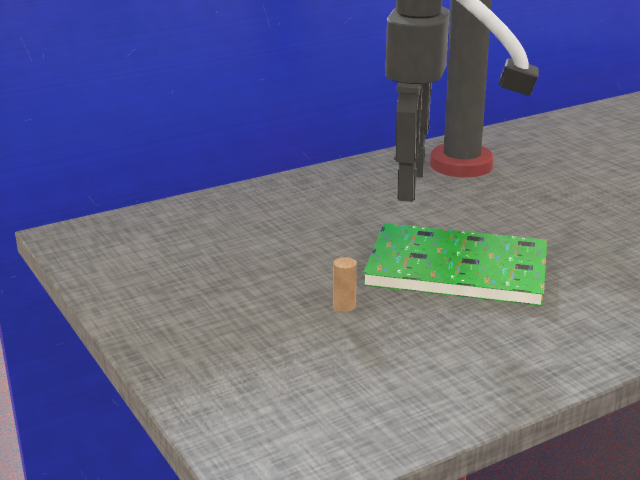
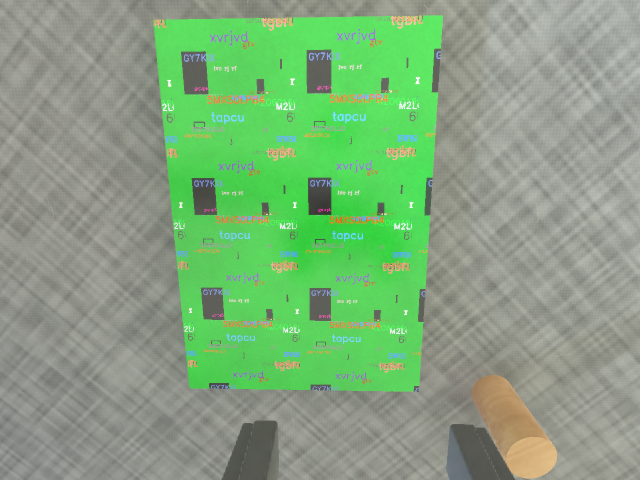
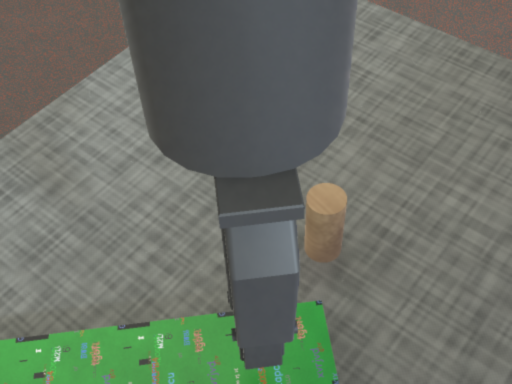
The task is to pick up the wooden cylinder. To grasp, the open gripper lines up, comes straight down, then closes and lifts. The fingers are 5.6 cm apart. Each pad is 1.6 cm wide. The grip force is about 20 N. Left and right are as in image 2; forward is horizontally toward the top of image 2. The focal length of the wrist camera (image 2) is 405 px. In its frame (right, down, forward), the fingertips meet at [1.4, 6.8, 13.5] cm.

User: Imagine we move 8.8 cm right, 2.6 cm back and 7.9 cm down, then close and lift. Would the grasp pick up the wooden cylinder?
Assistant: No

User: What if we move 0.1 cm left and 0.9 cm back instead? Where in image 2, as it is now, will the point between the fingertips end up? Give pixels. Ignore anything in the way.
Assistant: [358, 467]

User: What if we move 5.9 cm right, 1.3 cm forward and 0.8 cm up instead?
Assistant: [562, 432]
